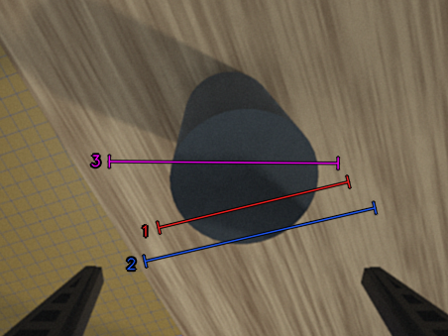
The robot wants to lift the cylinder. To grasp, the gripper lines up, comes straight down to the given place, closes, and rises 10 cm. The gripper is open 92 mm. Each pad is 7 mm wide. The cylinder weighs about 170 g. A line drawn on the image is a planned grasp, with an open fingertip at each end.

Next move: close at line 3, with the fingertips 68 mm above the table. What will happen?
It's held firmly, and lifts cleanly.
